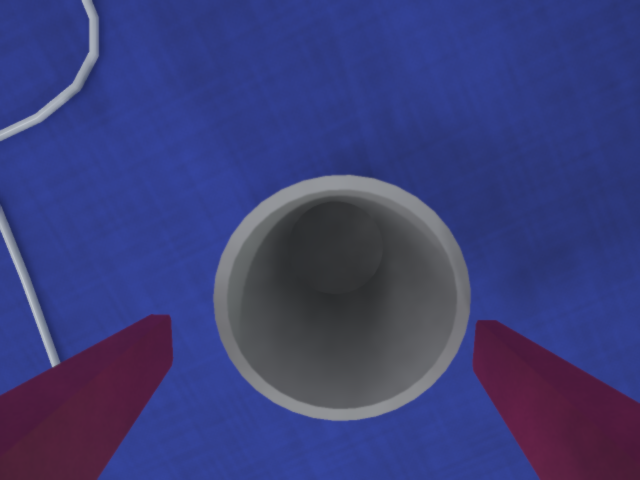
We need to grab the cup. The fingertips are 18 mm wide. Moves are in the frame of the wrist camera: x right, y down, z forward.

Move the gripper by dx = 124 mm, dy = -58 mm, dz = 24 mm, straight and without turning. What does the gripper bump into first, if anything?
The cup

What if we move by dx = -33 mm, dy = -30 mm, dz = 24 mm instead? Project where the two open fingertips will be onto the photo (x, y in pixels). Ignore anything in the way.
[108, 247] and [367, 251]

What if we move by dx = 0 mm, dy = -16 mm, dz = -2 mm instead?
[170, 292] and [476, 297]

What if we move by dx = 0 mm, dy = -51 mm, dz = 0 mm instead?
[172, 187] and [474, 192]
